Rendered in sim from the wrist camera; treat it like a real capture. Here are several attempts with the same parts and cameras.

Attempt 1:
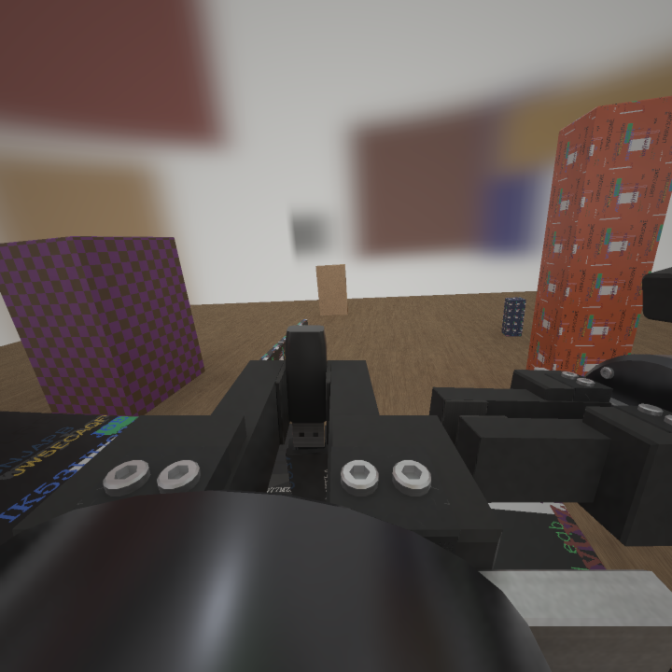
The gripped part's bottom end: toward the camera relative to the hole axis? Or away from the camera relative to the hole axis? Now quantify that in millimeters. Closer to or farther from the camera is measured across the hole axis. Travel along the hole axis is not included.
toward, 0.1 mm

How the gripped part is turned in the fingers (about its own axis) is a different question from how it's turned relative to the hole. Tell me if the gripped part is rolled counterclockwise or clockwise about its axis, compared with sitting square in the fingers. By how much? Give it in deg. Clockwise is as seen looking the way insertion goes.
0°

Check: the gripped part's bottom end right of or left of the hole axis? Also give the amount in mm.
0.0 mm

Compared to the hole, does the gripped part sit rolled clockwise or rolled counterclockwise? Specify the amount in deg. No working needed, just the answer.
counterclockwise, 1°

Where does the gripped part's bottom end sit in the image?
[309, 443]

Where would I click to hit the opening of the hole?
[309, 444]

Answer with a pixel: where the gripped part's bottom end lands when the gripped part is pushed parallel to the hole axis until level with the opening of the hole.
[309, 444]

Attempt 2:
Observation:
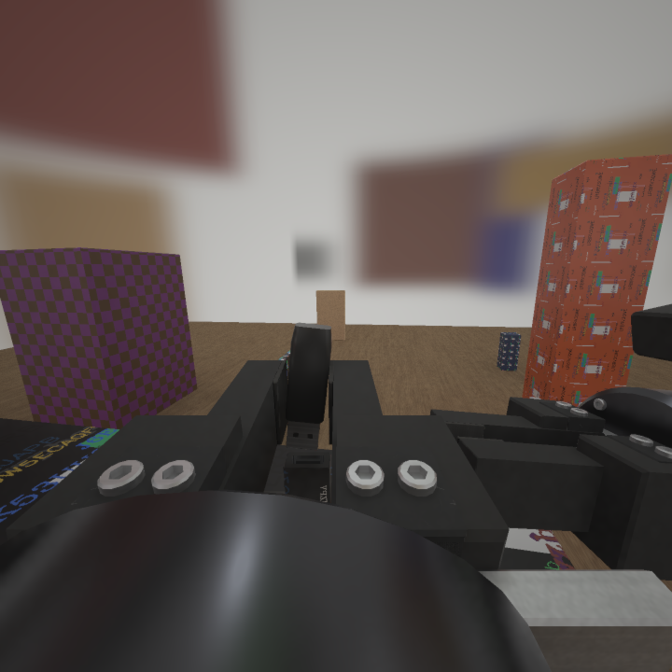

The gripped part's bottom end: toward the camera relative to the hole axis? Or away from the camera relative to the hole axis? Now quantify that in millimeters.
toward, 1.1 mm

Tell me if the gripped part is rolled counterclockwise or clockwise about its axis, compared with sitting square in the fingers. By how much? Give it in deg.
0°

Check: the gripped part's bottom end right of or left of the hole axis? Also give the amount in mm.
left, 1.8 mm

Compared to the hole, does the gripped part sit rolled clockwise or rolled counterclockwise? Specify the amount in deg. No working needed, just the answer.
counterclockwise, 1°

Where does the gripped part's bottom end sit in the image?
[302, 445]

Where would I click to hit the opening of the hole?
[307, 459]

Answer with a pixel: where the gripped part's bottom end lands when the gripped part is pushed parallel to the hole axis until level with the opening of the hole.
[303, 461]

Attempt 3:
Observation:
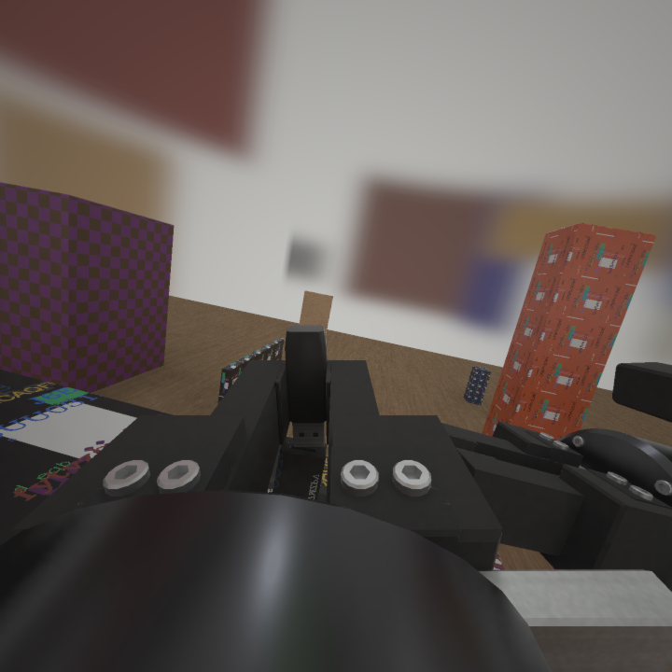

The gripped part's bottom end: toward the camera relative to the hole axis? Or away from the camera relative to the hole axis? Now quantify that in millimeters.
away, 0.3 mm

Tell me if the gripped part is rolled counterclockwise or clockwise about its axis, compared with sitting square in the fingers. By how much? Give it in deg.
0°

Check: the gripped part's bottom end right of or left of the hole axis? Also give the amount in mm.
right, 1.8 mm

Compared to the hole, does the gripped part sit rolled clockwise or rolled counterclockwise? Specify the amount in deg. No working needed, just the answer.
0°

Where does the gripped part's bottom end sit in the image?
[309, 443]

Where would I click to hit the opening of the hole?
[304, 446]

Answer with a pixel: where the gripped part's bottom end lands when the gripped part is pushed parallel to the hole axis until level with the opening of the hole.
[308, 446]

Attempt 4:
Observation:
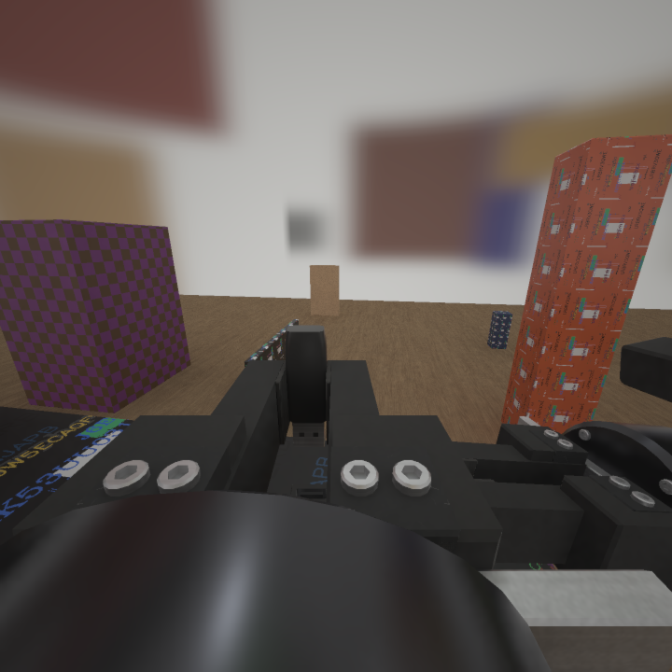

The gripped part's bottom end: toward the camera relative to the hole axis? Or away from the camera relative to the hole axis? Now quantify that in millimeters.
0.0 mm

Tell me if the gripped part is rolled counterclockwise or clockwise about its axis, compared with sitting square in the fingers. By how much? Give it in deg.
0°

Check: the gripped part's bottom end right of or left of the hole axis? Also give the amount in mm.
0.0 mm

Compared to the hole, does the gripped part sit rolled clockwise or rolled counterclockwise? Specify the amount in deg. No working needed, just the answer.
0°

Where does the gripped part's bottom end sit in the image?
[309, 443]

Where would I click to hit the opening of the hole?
[311, 493]

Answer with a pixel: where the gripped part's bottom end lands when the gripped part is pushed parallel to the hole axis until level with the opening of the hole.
[311, 493]

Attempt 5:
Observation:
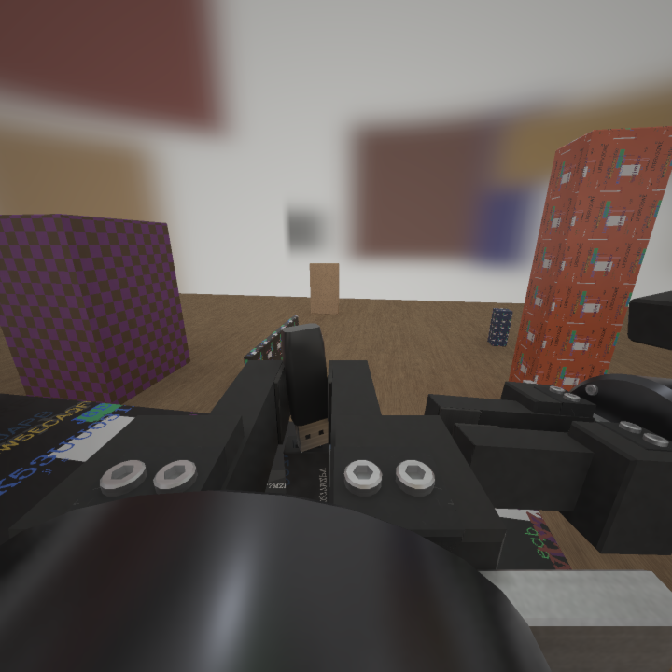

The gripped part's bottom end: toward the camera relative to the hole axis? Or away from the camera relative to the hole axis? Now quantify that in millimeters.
toward, 3.2 mm

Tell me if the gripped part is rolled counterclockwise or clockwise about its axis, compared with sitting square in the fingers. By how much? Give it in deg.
counterclockwise, 24°

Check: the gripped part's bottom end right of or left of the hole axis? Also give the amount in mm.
right, 2.6 mm

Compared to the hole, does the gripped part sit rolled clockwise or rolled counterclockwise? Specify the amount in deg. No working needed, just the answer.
counterclockwise, 24°

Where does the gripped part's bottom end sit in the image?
[314, 444]

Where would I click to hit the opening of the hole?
[307, 443]

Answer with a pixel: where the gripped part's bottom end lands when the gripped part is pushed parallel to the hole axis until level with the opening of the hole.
[314, 448]

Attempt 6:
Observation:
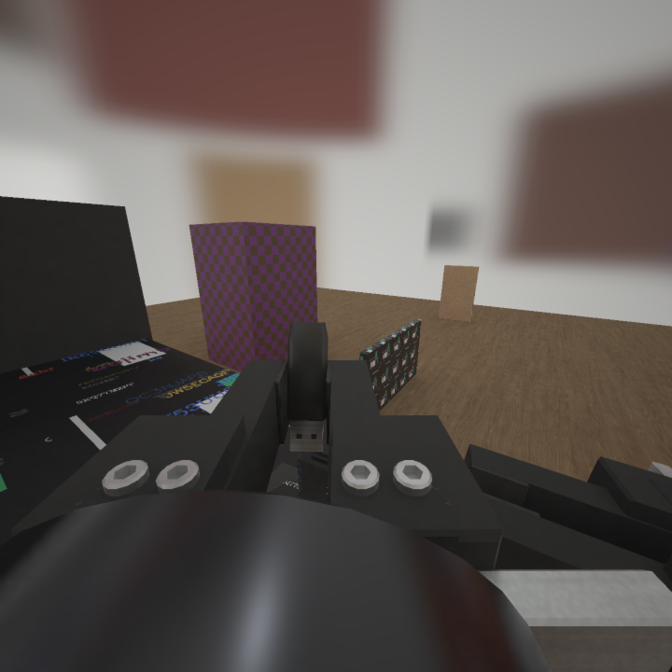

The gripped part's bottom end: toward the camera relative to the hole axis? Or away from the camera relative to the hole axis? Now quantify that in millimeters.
toward, 8.0 mm

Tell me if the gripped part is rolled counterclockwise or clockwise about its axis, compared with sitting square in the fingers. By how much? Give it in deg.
0°

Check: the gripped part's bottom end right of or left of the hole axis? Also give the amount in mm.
left, 5.5 mm

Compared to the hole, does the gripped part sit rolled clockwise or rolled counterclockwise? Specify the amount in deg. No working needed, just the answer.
counterclockwise, 26°

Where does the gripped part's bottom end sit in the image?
[306, 449]

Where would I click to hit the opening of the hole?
[321, 457]

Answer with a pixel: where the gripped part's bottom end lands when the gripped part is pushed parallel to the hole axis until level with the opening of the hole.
[307, 473]
